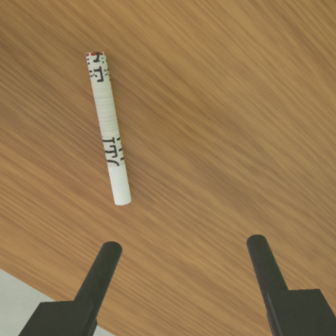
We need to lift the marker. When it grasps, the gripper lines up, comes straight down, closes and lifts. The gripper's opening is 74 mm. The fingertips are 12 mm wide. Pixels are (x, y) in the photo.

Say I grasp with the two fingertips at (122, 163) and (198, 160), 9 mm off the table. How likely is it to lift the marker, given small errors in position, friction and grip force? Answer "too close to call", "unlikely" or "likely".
unlikely
